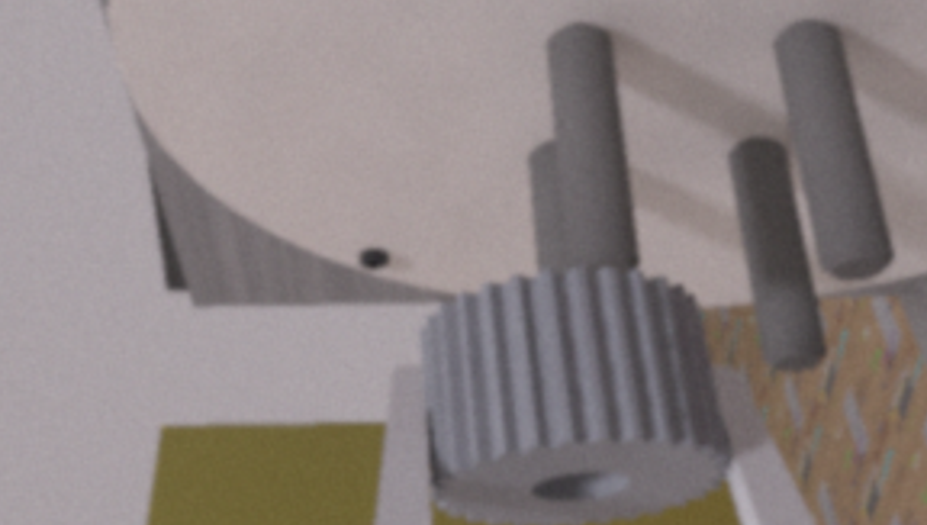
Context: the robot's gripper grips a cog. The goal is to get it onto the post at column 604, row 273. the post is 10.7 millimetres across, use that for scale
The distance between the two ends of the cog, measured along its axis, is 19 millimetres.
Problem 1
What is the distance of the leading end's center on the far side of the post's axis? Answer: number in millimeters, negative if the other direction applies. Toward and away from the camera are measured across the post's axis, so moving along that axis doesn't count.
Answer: -29.4

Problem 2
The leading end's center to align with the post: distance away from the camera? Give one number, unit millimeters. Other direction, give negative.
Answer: 29.4

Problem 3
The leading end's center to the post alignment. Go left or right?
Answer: Right

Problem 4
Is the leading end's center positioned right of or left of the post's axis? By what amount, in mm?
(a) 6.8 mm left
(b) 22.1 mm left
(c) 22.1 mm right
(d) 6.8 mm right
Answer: a
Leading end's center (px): [558, 326]
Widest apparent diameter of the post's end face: 54 px
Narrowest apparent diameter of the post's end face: 22 px
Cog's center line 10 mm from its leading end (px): [569, 406]
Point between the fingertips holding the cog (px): [562, 375]
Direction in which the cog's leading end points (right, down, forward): [-0.05, -0.83, 0.56]
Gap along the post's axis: 19.8 mm
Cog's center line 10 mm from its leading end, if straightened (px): [566, 406]
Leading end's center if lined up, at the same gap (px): [619, 404]
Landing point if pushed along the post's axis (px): [545, 183]
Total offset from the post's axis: 30.2 mm
